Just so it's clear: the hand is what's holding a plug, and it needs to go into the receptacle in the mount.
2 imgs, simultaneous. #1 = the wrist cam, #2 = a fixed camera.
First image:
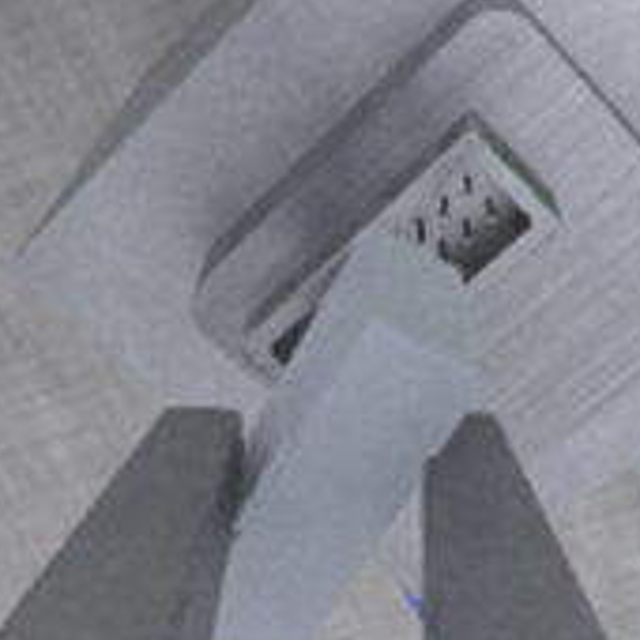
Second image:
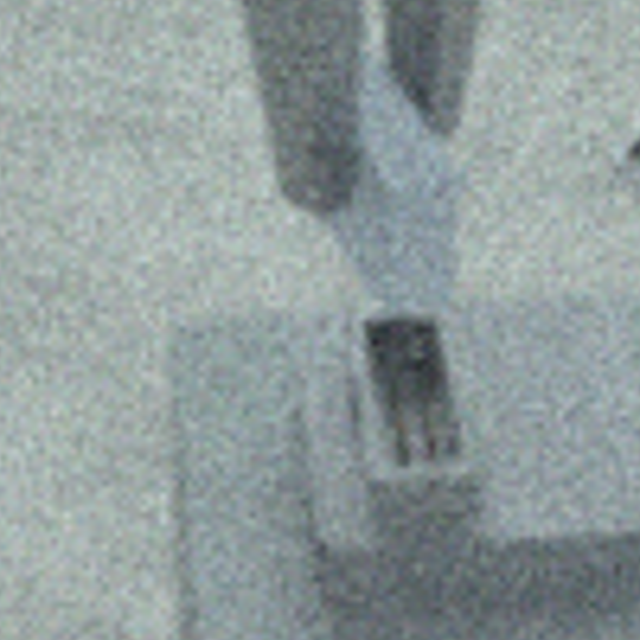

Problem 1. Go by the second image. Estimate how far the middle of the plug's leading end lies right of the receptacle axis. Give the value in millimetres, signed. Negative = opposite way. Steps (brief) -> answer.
Leading end at (373, 241), receptacle at (411, 389)
Gap along the axis ≈ 30.2 mm
Pushed straight in, it lands at (373, 405)
Its miss has a component of 38.4 px left
Scale that way ≈ 6.58 px/mm
Offset = 38.4 / 6.58 = 5.8 mm
=> -5.8
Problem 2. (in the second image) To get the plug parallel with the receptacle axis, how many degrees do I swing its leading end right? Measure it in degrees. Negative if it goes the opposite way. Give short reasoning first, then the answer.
Leading end at (373, 241)
20 mm back along its center line: (377, 129)
If it were straight, that would be at (373, 129)
The difference has a component of 4.6 px right
At about 6.87 px/mm, that's 4.6 / 6.87 = 0.7 mm
Its rear end leans asin(0.7 / 20) = 2° that way, so its leading end points left
=> 2
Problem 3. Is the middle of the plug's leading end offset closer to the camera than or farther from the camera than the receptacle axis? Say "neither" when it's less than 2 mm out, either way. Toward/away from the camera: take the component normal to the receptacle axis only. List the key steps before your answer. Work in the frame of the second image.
The second image: leading end at (373, 241), receptacle at (411, 389)
The first image: leading end at (332, 386), receptacle at (397, 288)
Let g be the gap along the axis, d the offset away from the second image's camera, and s the offset to the right in the second image
s ≈ -5.8 mm
In the second image it looks 21.7 mm out along the axis: 0.8 g + 0.6 d = 21.7
In the first image it looks 10.4 mm out along the axis: 0.41 g - 0.57 d + 0.71 s = 10.4
Solving: g = 30.0 mm, d = -3.9 mm
=> Closer
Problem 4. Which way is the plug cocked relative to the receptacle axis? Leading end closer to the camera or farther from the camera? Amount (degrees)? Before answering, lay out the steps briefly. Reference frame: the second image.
If it were straight, the plug would be seen about 55° from end-on
It's seen about 55° from end-on
Its rear end leans 55 - 55 = 0°
=> 0°
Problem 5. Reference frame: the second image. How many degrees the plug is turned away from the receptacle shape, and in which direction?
17° counterclockwise
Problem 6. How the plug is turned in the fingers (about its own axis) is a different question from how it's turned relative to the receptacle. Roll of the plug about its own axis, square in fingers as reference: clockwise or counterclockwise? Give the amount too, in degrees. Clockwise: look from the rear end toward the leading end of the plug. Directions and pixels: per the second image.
28° clockwise
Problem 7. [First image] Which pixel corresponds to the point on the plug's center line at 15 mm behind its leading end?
(328, 466)
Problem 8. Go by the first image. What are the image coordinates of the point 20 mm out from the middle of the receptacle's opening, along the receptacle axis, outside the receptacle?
(397, 360)
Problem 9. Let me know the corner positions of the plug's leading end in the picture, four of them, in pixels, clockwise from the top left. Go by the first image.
(369, 221), (465, 270), (301, 529), (212, 492)
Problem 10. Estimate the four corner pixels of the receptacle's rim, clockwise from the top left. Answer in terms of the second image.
(362, 319), (436, 315), (463, 462), (386, 467)
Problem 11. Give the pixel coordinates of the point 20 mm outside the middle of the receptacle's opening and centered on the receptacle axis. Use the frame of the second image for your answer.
(412, 282)
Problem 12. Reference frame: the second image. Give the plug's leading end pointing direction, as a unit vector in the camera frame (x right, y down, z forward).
[-0.02, 0.84, 0.54]
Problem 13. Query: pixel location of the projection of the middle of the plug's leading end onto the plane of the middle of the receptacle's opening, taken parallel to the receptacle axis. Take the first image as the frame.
(344, 272)
